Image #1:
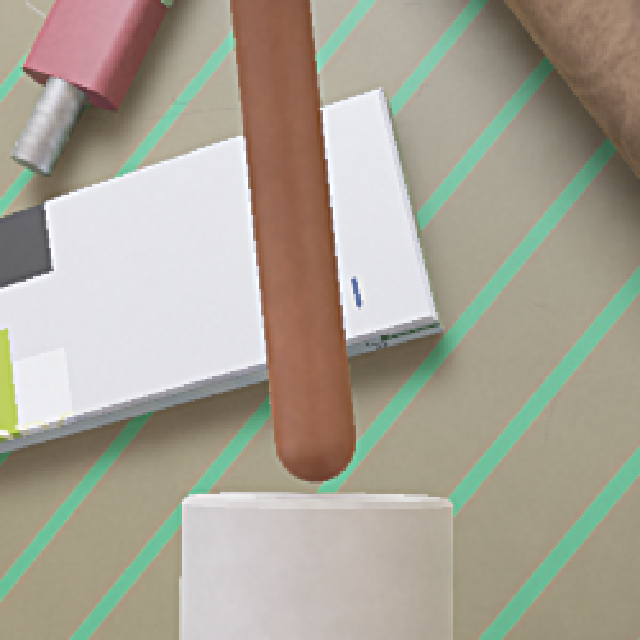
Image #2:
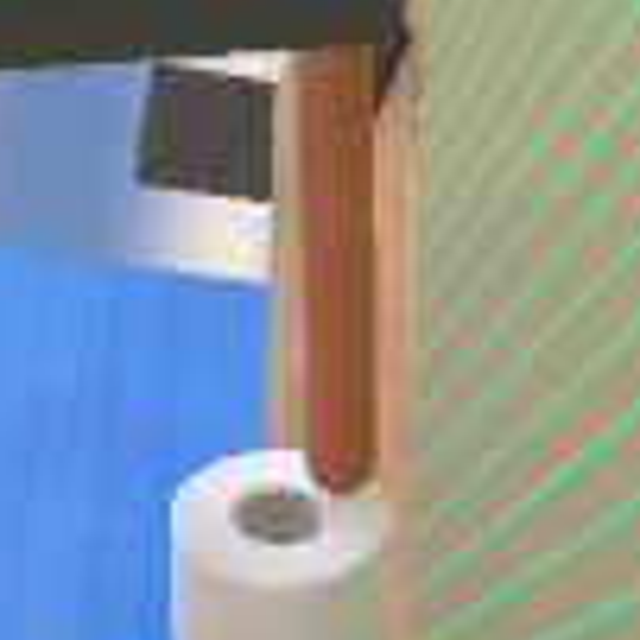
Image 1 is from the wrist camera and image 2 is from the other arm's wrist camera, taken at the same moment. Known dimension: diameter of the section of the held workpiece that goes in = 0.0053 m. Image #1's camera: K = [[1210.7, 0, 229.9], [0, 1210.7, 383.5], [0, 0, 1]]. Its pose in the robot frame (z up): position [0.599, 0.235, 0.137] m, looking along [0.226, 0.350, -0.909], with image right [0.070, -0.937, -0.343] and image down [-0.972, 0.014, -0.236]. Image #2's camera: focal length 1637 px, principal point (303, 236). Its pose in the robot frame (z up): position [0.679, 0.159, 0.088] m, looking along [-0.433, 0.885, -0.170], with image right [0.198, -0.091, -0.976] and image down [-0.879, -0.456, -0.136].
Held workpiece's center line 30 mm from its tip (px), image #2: (334, 99)
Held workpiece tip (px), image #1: (319, 482)
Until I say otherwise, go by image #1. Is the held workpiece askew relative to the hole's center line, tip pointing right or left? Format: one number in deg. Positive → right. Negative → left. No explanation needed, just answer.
6.0
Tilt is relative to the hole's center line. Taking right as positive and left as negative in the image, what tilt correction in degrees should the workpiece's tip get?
-6.0°
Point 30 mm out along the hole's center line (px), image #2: (285, 133)
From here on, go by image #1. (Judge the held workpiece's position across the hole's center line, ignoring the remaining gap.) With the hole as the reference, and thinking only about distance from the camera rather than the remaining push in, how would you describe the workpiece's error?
Further from the camera than the target
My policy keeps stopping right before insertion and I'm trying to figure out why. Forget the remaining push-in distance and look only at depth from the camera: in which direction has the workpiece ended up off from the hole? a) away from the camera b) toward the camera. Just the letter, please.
a
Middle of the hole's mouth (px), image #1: (316, 496)
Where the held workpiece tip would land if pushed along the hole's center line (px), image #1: (319, 494)
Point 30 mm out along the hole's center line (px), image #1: (317, 9)
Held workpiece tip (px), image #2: (341, 490)
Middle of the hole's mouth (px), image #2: (281, 511)
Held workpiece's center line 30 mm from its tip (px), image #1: (272, 26)
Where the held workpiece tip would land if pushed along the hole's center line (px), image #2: (341, 499)
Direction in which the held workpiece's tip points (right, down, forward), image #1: [0.10, 0.99, -0.06]
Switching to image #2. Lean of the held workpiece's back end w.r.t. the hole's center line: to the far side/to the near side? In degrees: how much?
Far side, 5.6°
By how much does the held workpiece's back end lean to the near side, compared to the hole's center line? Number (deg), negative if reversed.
-5.6
